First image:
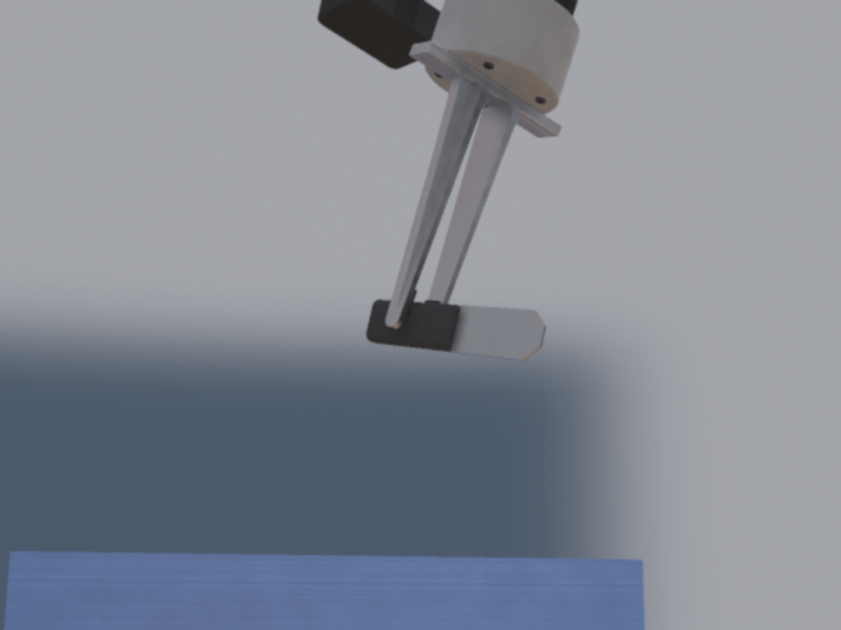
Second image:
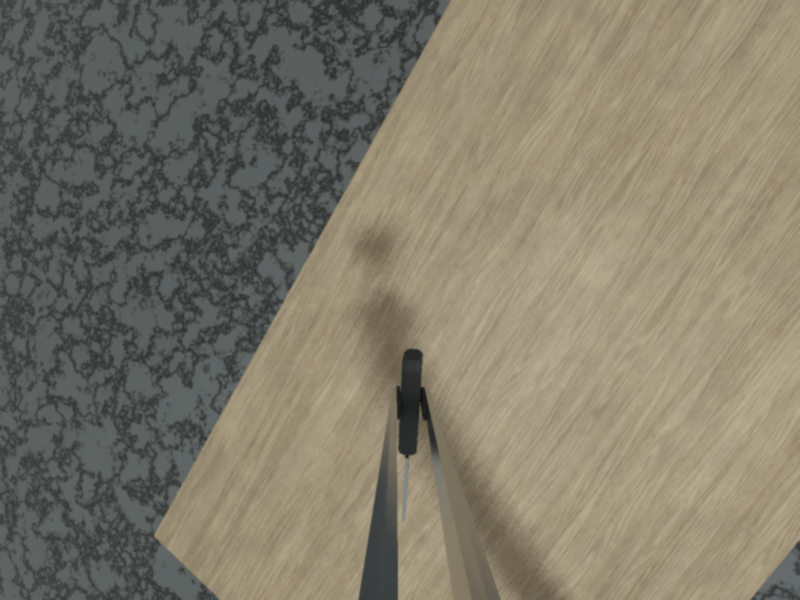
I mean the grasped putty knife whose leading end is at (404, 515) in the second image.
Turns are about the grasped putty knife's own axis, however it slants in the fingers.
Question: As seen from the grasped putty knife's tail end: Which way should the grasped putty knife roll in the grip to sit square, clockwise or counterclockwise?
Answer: Counterclockwise

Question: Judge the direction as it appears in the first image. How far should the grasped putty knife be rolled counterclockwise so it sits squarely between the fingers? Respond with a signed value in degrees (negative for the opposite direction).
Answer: -7

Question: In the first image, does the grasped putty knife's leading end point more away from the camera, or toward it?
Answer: Toward

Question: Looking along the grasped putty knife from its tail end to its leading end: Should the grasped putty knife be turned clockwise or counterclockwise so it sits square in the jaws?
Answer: Counterclockwise

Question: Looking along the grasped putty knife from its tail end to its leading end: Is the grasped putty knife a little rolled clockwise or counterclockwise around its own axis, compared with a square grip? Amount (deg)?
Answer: 7° clockwise
